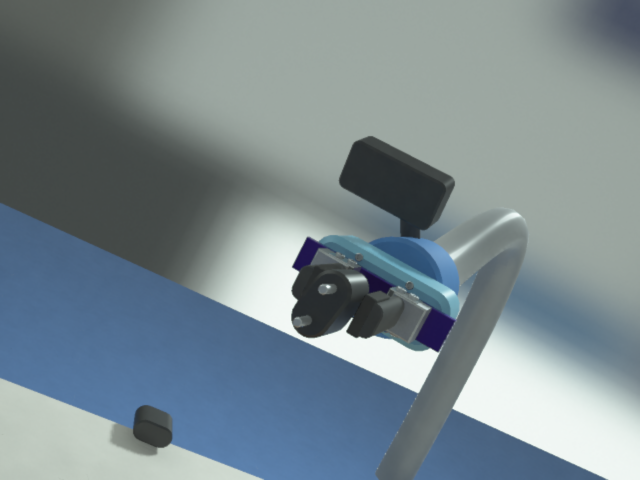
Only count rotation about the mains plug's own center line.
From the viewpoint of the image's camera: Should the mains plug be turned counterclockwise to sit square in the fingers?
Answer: yes
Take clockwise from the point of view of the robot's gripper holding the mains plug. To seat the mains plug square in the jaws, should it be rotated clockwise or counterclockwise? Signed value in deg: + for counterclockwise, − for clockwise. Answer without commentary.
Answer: -10
